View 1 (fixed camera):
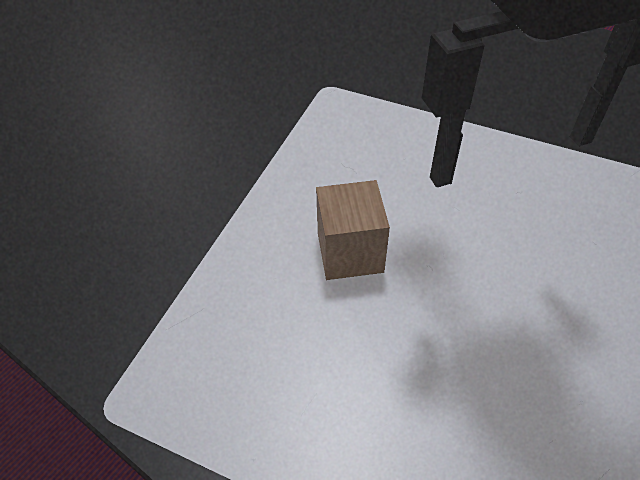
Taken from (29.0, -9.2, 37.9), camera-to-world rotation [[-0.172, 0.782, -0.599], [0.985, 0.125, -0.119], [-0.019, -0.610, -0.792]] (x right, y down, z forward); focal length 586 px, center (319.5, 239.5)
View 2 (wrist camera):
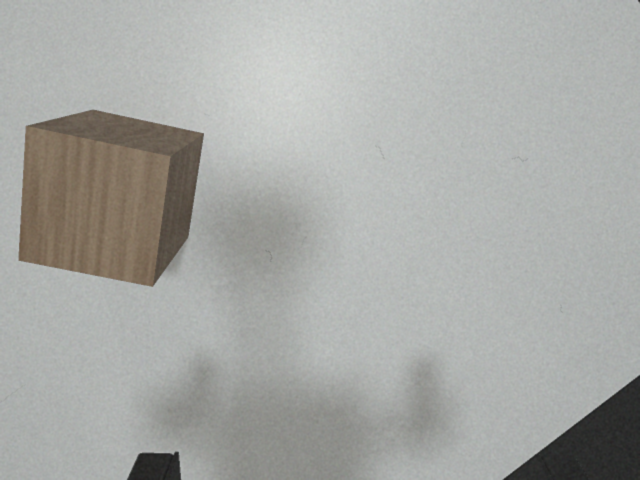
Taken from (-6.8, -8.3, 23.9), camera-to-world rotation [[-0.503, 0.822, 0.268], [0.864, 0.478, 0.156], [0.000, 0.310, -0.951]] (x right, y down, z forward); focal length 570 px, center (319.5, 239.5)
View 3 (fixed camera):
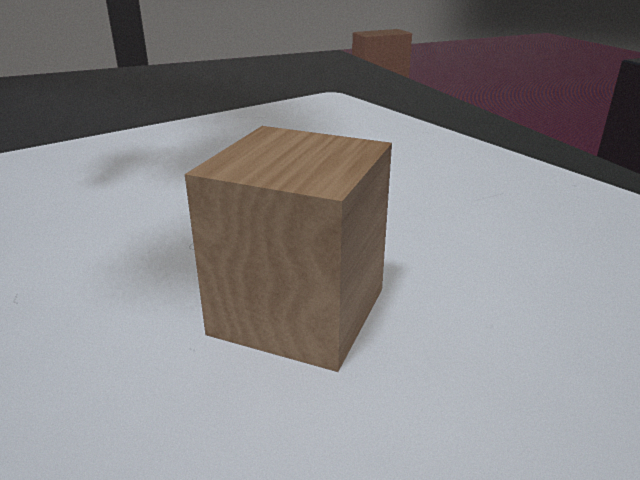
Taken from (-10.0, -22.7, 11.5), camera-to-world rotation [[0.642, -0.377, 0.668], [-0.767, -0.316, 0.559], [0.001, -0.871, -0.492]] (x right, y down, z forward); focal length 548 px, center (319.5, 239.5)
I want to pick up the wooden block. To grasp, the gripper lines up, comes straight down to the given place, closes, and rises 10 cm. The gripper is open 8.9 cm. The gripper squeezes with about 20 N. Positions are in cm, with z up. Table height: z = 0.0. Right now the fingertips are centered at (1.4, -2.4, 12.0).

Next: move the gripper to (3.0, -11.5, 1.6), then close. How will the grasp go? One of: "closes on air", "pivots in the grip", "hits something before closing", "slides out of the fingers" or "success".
success
